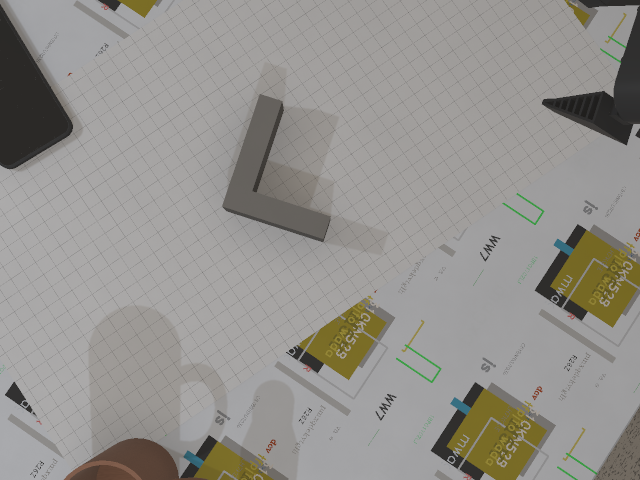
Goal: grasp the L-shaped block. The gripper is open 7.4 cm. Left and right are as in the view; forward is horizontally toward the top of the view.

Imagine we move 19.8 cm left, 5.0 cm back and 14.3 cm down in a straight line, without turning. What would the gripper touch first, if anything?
The L-shaped block
